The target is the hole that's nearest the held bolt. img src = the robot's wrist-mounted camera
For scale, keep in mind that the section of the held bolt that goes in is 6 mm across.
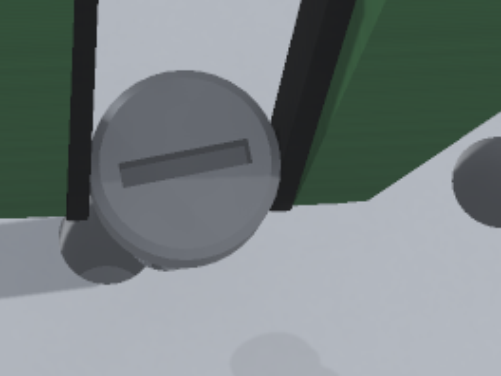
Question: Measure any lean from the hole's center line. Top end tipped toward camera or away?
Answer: toward
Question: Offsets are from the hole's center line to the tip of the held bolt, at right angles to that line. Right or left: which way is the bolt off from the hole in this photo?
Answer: It's off to the right.
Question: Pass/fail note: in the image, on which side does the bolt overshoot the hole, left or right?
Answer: Right
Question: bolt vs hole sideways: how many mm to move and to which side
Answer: 4.3 mm, left
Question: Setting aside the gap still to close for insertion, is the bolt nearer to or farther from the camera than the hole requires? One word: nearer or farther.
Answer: nearer
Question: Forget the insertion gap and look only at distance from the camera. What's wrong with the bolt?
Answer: Too close to the camera.
